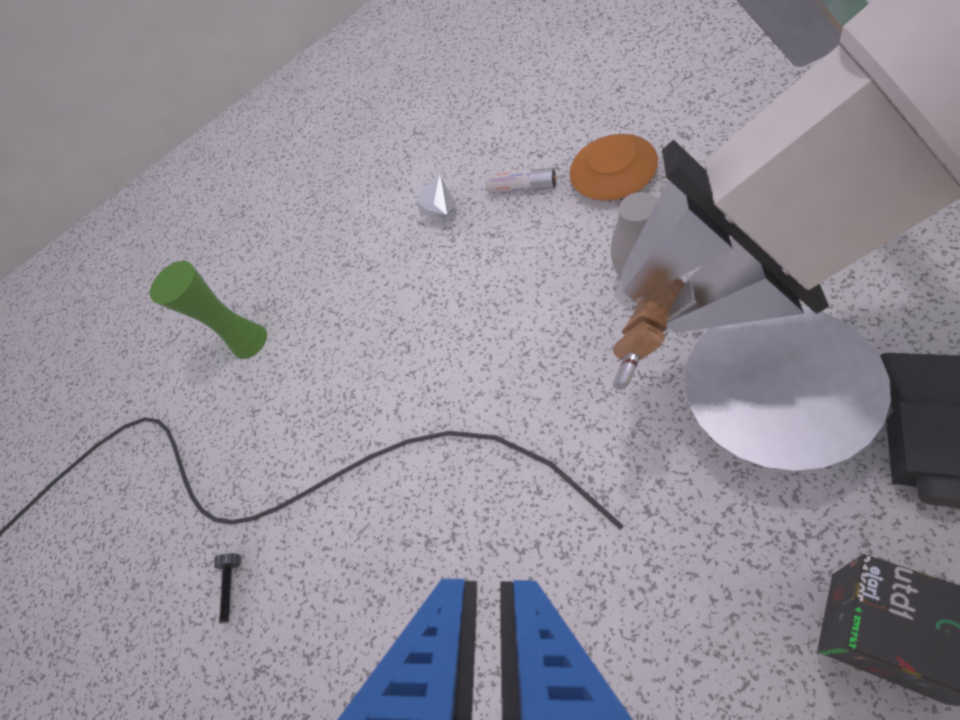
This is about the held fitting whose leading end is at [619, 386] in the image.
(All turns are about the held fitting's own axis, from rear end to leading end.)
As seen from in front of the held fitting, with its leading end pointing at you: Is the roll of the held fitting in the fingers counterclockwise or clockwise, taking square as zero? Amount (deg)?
20 degrees counterclockwise

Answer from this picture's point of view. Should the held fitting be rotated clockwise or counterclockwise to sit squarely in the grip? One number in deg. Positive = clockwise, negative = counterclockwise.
20

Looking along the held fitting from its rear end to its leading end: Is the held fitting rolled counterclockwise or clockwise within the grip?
clockwise
